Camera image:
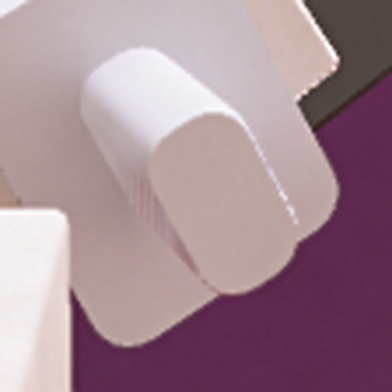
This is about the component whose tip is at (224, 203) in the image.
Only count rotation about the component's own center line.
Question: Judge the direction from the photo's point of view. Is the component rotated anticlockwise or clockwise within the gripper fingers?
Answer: Clockwise
